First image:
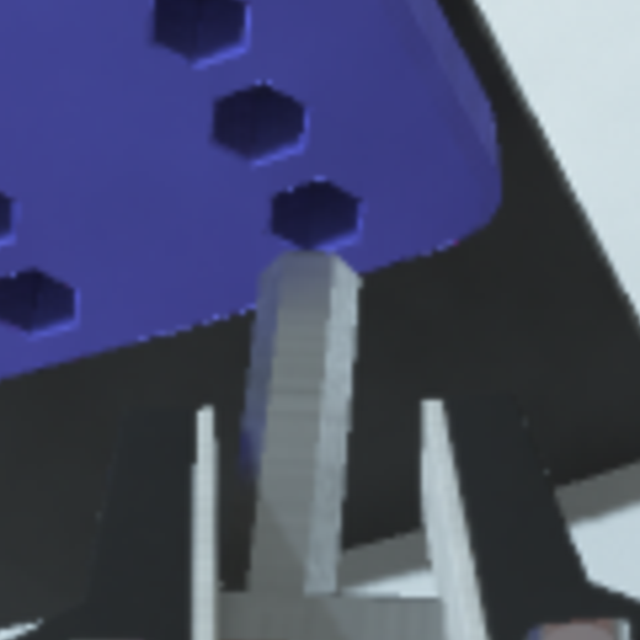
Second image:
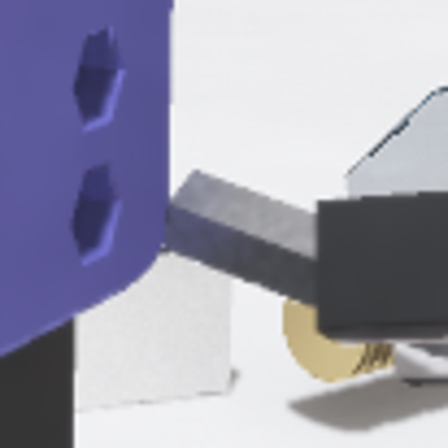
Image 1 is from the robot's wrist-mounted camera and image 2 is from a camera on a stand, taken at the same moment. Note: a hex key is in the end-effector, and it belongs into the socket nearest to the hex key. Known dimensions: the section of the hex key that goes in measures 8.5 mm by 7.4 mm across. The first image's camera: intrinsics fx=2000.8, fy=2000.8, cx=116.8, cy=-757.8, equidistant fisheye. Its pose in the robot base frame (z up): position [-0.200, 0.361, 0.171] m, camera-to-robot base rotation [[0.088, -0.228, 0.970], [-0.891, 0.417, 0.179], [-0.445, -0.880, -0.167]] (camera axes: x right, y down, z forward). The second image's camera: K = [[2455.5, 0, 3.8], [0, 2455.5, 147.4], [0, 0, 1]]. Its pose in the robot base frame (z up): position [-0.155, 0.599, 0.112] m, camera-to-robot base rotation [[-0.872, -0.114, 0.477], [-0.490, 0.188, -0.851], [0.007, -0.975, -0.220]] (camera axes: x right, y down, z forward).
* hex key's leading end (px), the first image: x=310, y=272
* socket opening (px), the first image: x=315, y=218
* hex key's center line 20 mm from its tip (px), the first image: x=291, y=466
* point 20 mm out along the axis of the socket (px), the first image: x=313, y=372
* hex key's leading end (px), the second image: x=185, y=212
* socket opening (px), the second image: x=96, y=213
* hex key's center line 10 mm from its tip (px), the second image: x=282, y=249
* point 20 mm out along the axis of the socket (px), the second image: x=306, y=243
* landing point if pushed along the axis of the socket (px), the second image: x=97, y=199
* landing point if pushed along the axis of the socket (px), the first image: x=310, y=209
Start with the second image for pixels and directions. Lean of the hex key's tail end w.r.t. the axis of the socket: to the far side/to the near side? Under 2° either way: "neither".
near side
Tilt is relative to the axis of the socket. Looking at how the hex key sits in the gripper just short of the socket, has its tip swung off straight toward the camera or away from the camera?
Its tip has swung 5.3° away from the camera.
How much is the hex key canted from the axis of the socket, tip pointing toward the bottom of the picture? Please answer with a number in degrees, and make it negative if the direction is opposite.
-11.4
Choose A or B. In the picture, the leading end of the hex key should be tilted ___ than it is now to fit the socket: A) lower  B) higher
A
